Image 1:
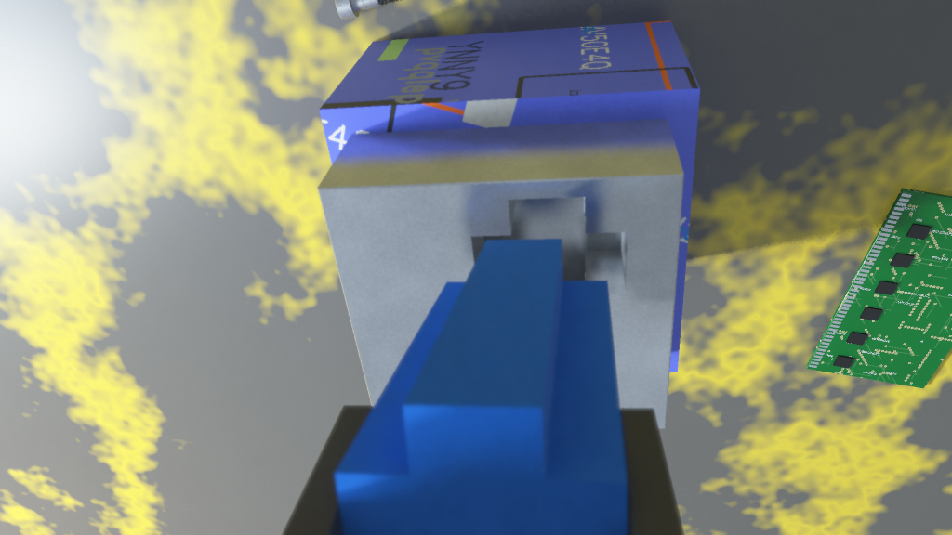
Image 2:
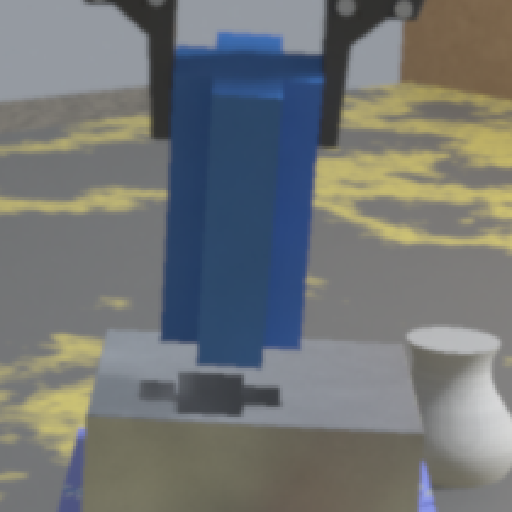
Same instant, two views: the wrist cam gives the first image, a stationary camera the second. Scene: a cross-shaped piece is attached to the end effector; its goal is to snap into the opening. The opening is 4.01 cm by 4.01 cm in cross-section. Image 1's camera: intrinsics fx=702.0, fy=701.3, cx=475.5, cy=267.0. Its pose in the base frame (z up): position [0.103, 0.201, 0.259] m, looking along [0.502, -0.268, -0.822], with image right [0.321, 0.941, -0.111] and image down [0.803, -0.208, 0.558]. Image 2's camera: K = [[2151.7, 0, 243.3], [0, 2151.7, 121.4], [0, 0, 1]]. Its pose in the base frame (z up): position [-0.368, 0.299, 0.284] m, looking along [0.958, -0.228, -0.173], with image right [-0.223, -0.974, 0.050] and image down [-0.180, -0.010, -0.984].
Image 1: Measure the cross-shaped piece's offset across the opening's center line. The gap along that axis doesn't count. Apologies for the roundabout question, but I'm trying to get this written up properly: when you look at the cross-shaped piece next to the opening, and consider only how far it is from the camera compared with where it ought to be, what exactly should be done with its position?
Move it closer to the camera
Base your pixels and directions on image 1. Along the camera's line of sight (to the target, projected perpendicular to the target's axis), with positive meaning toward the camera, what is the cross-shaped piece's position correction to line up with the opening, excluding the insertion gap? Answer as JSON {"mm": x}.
{"mm": 3.2}
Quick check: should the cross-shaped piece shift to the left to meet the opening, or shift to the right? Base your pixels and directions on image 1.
It should shift to the right.
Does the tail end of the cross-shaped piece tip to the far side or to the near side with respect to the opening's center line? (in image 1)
Near side
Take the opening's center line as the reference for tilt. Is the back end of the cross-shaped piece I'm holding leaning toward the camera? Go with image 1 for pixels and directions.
Yes.
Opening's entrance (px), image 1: [549, 265]
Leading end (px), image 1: [527, 315]
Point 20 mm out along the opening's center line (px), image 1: [547, 310]
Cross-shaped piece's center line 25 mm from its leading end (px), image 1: [518, 358]
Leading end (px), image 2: [231, 328]
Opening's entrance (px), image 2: [209, 393]
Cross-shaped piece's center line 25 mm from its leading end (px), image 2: [236, 252]
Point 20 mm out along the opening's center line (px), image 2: [213, 324]
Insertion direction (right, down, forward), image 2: [-0.05, 0.98, 0.17]
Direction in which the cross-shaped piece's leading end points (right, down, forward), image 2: [-0.06, 0.89, 0.45]
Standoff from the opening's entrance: 18.3 mm
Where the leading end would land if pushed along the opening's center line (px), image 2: [227, 391]
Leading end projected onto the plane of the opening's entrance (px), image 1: [530, 273]
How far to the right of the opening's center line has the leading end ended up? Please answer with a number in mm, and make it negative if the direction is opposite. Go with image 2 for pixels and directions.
5.1
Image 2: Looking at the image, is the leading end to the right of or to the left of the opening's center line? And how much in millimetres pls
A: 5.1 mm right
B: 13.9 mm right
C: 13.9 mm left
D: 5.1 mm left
A
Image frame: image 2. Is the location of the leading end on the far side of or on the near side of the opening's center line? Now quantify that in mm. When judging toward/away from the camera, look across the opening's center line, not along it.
Far side, 2.7 mm
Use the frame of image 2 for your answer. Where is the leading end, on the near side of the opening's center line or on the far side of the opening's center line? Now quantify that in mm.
Far side, 2.7 mm
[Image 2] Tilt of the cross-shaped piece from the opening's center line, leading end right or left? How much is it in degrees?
Left, 1°
